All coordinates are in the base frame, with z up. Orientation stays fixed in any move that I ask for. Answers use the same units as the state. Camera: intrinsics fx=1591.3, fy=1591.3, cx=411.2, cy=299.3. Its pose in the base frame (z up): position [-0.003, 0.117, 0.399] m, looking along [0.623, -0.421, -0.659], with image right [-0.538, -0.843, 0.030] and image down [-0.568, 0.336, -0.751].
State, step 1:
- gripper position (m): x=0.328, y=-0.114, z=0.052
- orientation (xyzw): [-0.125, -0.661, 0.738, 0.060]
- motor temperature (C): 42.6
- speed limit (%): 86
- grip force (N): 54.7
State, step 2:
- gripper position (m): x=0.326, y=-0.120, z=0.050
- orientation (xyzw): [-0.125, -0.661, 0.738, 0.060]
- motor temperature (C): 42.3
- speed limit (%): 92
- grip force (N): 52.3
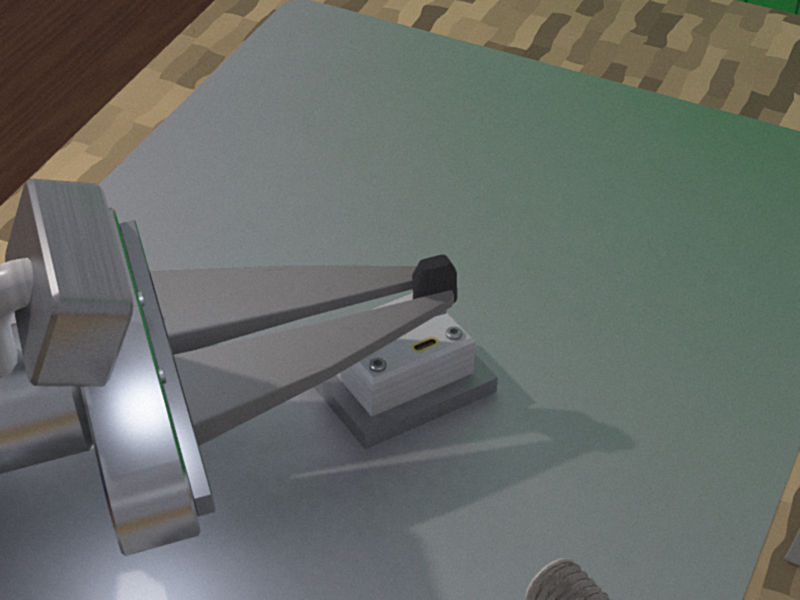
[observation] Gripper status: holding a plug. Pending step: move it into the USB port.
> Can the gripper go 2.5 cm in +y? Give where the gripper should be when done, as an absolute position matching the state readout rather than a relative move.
x=0.326, y=-0.095, z=0.050

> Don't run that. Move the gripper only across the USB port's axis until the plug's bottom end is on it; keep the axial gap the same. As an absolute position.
x=0.326, y=-0.116, z=0.050

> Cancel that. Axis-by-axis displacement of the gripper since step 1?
x=-0.002, y=-0.006, z=-0.002
